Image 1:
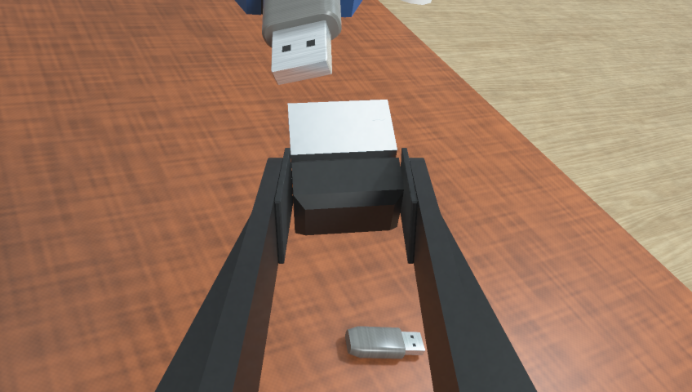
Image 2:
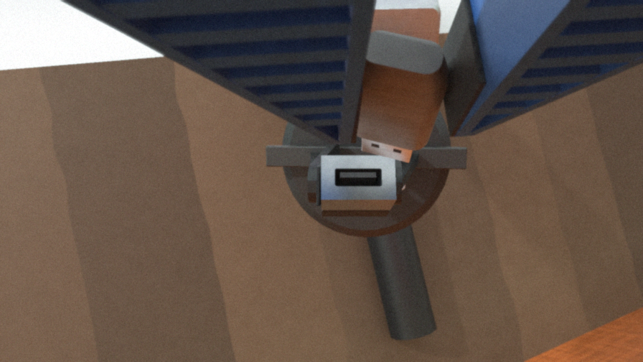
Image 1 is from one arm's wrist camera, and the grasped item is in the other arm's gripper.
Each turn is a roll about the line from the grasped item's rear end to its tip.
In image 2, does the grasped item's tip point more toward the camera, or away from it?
away
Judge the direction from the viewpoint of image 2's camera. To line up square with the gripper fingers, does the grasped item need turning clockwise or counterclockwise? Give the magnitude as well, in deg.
21° counterclockwise
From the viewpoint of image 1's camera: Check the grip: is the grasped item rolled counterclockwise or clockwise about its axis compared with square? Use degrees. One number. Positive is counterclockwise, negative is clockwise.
21
